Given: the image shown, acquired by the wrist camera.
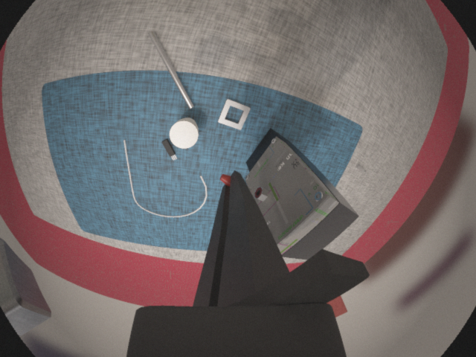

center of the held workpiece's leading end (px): (250, 191)
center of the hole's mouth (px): (258, 192)
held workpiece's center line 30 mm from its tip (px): (222, 177)
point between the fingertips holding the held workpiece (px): (231, 179)
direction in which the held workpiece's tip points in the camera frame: [0.84, 0.45, 0.30]
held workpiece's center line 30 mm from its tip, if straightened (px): (222, 179)
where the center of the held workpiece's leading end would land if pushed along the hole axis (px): (256, 194)
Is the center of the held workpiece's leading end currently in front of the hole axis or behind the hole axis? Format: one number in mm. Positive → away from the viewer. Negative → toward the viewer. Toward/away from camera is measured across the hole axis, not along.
2
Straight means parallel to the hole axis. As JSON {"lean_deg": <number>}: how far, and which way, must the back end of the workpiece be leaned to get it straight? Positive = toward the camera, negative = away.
{"lean_deg": 6.1}
